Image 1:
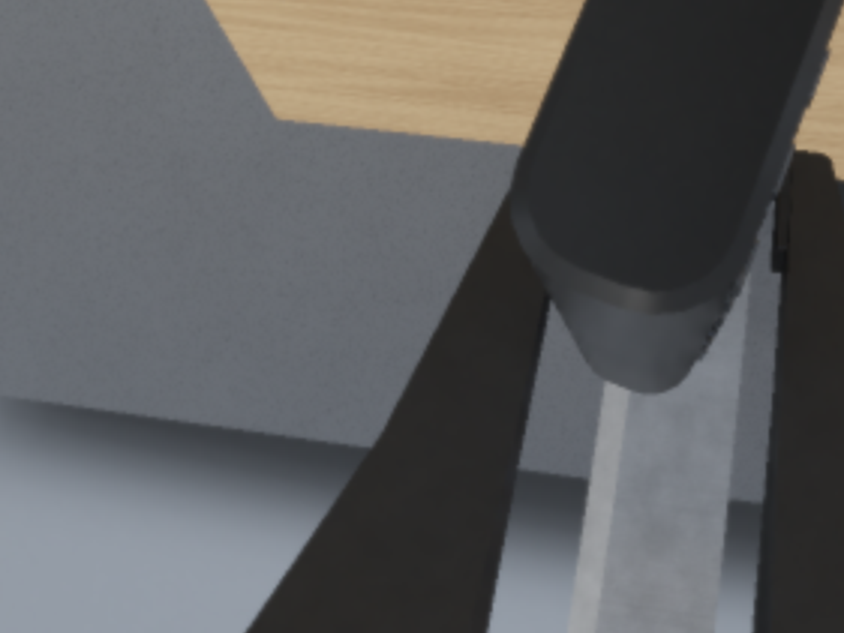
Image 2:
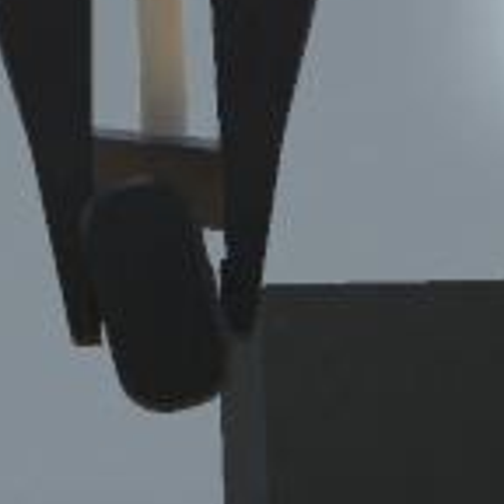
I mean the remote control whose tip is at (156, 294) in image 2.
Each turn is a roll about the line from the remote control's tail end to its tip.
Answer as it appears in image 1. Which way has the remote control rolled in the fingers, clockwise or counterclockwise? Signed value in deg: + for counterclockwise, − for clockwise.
-13

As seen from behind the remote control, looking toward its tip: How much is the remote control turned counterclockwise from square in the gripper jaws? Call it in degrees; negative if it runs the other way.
-13
